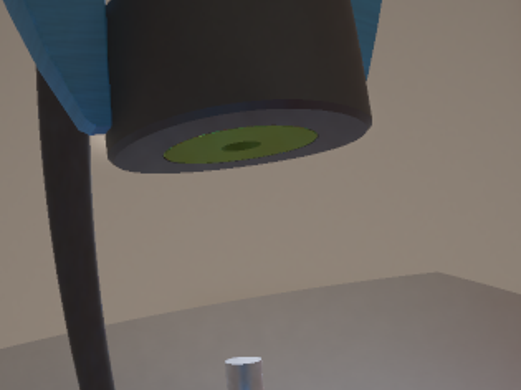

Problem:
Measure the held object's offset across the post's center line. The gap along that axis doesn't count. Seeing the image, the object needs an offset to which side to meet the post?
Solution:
The left
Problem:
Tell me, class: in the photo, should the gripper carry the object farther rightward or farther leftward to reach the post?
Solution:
It should carry it farther leftward.
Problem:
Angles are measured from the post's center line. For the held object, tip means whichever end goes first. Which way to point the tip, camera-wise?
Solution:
Toward the camera.
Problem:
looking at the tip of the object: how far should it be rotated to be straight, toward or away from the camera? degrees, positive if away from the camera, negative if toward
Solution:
-2°
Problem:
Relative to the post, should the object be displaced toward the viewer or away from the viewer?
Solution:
Away from the viewer
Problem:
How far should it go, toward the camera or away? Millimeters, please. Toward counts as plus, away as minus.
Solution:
-2.0 mm
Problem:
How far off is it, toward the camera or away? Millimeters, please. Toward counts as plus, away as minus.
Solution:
+2.0 mm
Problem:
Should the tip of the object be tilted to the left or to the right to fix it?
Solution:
The tip should be tilted to the left.
